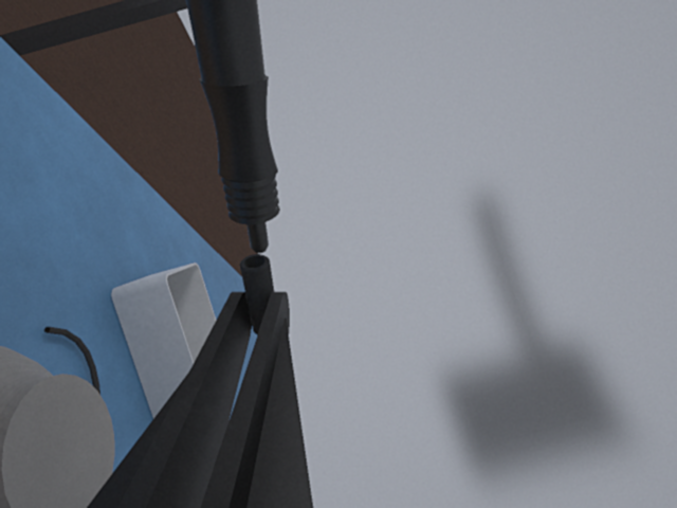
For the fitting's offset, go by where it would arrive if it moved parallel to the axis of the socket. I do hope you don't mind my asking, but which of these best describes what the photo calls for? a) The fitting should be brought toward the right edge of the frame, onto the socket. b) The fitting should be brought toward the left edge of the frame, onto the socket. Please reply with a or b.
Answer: b
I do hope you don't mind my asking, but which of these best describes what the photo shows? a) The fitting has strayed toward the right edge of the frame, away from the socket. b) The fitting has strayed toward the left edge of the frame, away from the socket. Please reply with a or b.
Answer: a
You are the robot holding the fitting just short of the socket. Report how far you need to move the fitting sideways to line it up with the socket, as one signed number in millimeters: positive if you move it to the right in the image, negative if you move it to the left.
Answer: -2 mm
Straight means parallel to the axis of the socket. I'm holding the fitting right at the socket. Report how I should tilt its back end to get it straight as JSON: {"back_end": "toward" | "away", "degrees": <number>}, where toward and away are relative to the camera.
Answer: {"back_end": "away", "degrees": 2}
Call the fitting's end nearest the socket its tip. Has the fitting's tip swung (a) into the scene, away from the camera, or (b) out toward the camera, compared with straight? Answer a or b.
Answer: a
